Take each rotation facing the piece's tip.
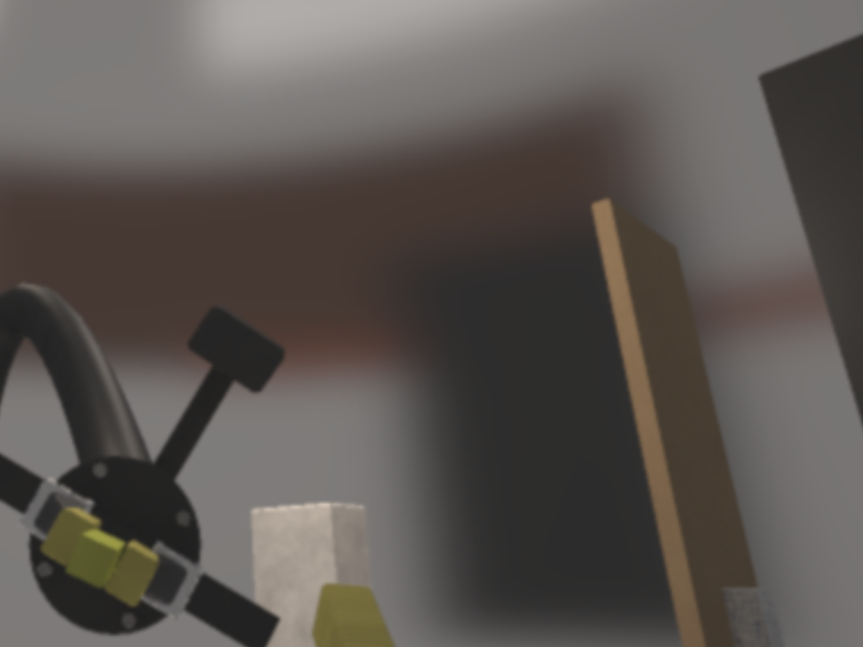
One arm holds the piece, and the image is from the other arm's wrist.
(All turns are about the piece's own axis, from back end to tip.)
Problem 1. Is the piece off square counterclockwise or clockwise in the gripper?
Counterclockwise
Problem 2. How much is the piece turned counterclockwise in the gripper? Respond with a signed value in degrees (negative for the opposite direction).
6
